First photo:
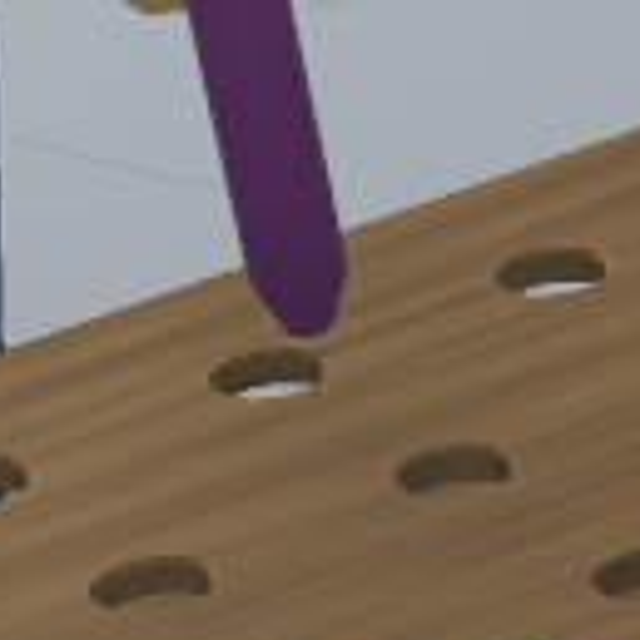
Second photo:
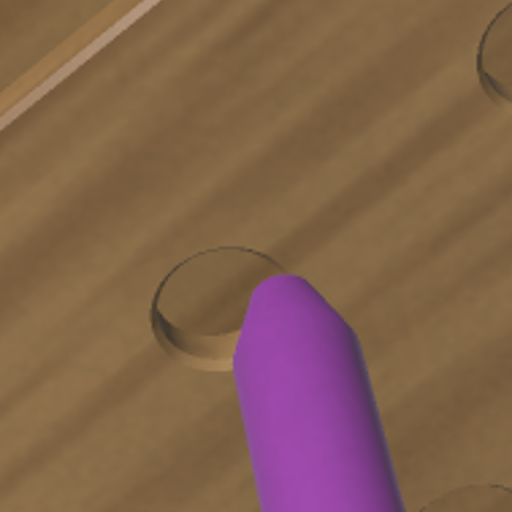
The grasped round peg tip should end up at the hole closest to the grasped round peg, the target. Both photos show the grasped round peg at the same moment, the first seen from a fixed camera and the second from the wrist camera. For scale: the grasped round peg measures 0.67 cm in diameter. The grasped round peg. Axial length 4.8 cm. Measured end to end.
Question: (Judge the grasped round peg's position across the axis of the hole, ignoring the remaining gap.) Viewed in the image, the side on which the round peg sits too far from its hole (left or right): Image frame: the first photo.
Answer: Right

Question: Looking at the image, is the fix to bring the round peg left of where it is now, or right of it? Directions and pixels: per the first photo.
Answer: The fix is to bring it left.

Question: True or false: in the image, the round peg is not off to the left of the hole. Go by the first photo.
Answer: True

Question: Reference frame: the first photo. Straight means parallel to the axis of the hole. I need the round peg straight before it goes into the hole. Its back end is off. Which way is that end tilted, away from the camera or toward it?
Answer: Toward the camera.

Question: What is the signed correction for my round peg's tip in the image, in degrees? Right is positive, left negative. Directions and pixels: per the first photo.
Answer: -3°

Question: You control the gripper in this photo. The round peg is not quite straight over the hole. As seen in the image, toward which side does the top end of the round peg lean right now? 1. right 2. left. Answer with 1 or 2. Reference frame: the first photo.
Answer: 2

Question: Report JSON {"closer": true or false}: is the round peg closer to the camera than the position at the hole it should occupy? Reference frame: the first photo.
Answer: {"closer": false}

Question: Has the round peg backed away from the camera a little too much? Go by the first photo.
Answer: Yes

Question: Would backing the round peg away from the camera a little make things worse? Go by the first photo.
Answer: Yes
